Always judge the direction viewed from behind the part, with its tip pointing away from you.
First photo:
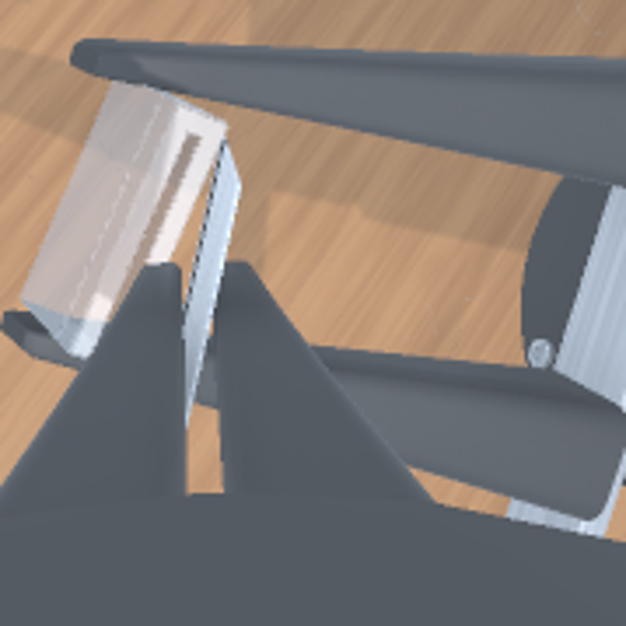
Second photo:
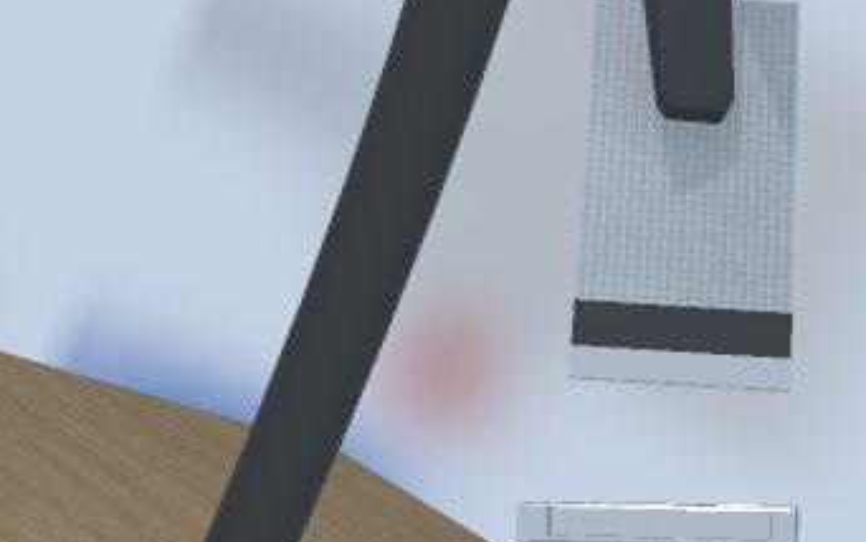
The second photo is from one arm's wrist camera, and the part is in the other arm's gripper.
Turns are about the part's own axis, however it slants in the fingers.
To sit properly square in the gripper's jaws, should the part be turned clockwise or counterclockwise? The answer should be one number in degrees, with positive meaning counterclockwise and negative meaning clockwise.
+15
